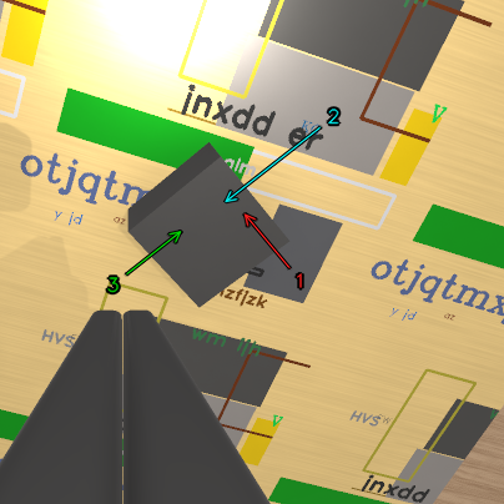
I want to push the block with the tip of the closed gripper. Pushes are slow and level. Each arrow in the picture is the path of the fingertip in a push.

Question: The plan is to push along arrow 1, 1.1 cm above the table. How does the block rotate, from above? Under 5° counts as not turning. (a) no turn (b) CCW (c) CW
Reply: b
